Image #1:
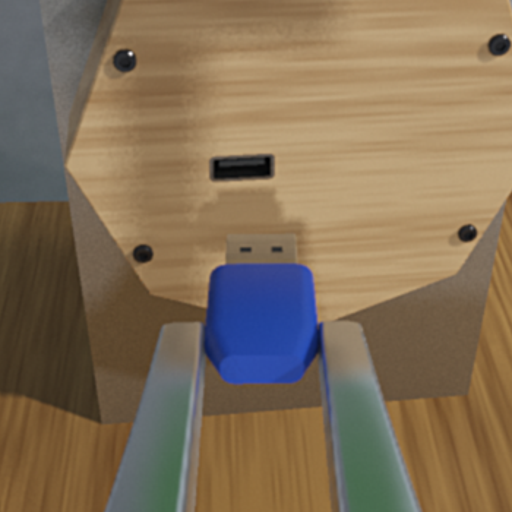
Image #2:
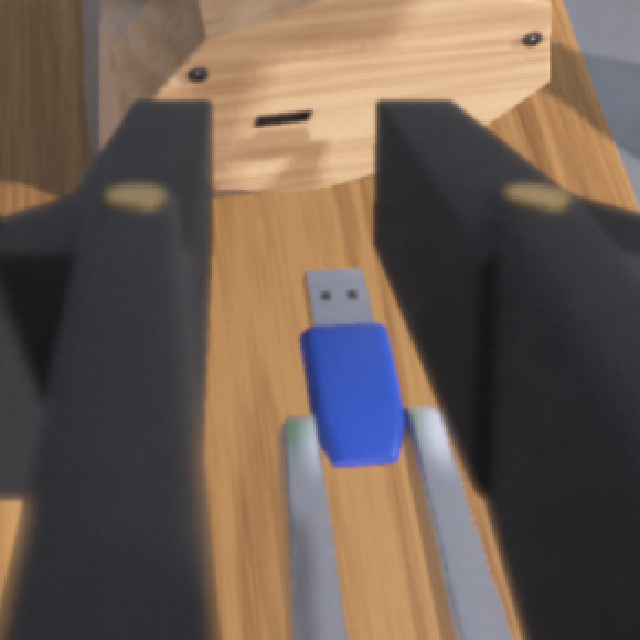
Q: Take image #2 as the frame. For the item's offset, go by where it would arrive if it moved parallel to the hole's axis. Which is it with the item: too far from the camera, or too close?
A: Too close to the camera, 9.8 mm.

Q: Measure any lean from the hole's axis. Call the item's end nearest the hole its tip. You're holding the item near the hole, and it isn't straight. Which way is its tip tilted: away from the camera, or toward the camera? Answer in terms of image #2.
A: away

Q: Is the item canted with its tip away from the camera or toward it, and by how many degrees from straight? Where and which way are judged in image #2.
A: Tip away from the camera, 9.1°

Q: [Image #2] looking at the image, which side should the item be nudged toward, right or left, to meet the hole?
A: left

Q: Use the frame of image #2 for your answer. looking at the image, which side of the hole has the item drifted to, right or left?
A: right

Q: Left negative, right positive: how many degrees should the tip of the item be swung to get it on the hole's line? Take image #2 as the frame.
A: -3.6°
